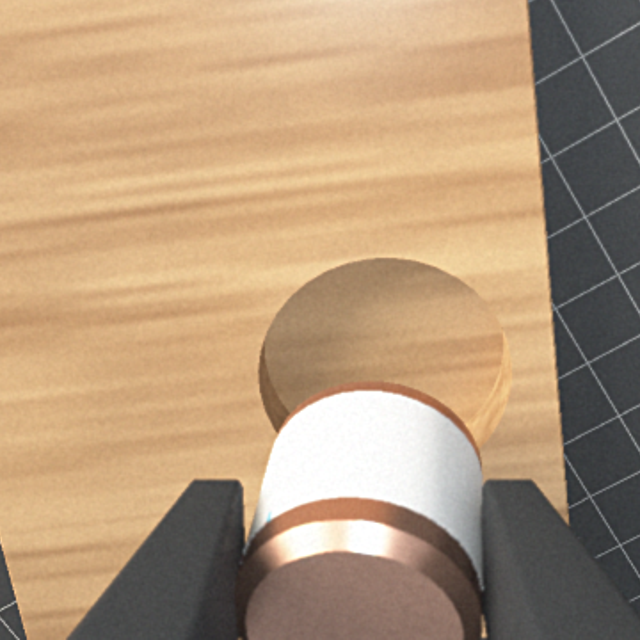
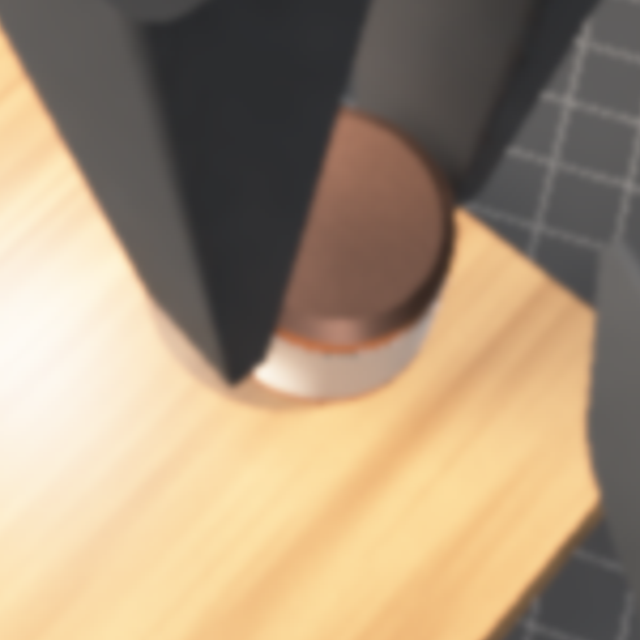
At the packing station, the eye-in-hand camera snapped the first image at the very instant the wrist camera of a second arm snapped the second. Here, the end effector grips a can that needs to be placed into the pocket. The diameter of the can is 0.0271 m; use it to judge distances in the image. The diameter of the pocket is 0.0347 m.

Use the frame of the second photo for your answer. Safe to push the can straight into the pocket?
Not yet. Swing the can's back end 10° further from the camera, pivoting on its leading end. Shift the can 5 mm to the left and 6 mm further from the camera. Then push it straight in.
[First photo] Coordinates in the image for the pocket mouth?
(385, 376)
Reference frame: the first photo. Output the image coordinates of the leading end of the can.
(378, 458)
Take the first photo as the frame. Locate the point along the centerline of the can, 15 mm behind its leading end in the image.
(366, 540)
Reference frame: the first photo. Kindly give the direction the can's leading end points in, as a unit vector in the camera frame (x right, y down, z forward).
[0.10, -0.42, 0.90]
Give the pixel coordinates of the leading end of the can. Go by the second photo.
(318, 294)
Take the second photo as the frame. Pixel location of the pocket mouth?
(281, 279)
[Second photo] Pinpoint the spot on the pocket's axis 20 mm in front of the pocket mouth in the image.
(287, 201)
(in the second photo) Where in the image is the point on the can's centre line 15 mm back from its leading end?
(326, 255)
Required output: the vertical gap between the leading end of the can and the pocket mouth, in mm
9 mm
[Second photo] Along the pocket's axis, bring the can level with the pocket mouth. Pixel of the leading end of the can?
(315, 327)
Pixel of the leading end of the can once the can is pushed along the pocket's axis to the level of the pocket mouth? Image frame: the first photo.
(377, 425)
